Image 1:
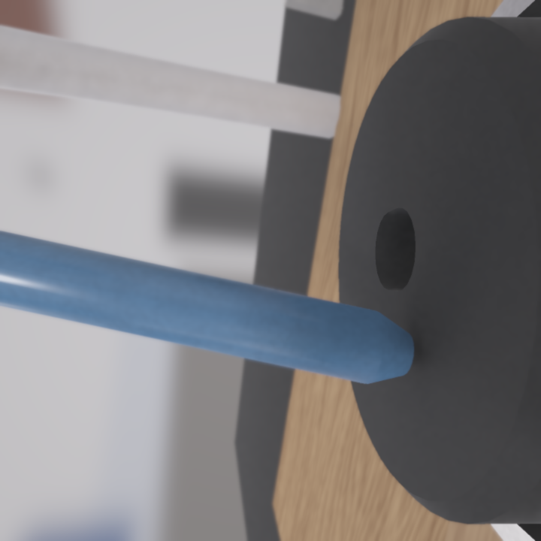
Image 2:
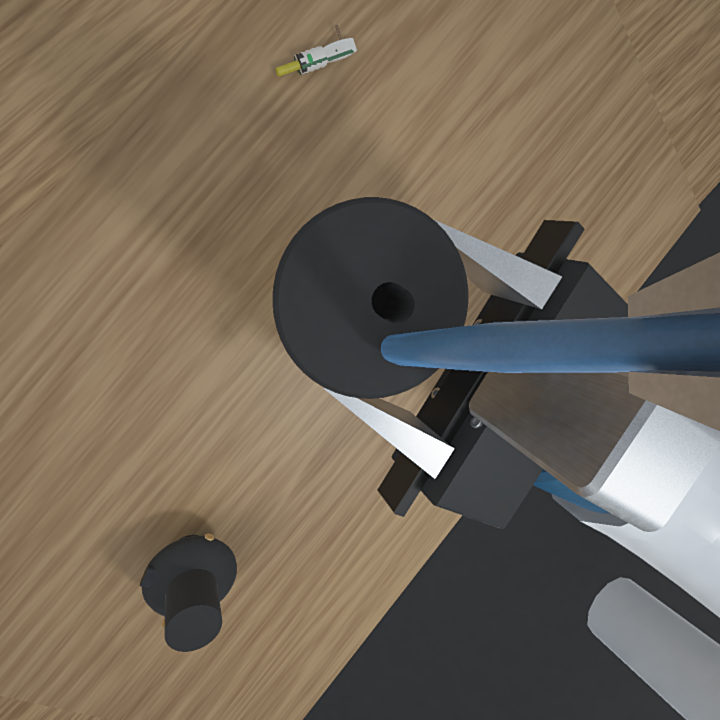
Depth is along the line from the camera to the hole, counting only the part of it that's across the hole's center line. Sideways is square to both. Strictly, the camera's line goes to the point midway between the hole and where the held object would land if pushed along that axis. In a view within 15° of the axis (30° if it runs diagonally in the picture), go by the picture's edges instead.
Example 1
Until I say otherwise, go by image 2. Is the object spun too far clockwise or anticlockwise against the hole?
anticlockwise

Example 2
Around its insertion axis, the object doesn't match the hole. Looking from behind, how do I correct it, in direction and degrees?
Clockwise by 9°

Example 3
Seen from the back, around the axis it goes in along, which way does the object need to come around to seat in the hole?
Clockwise

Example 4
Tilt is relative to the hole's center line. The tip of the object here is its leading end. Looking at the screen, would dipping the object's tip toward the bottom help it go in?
No

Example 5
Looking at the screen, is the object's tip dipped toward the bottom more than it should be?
Yes

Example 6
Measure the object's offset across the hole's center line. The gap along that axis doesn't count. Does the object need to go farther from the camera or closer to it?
Closer to the camera, by 5.9 mm.

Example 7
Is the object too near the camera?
No

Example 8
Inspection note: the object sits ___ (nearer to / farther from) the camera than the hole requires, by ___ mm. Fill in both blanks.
Farther from, 5.9 mm

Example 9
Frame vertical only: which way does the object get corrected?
Toward the top

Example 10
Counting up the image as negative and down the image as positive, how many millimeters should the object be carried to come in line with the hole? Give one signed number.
-12.4 mm
